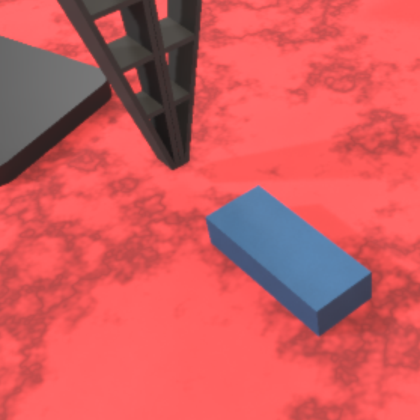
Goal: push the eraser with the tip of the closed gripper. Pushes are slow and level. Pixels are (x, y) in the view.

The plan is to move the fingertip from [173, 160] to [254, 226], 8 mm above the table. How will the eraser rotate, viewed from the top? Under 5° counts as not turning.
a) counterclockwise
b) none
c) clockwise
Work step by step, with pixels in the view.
In the view, it goes mostly right.
The center of mass is at [287, 256]. Projected to the push's height, it's at [286, 252].
The push's line passes through the center of mass.
Pushing right, through the center of mass, slides it with almost no turn.
Answer: b
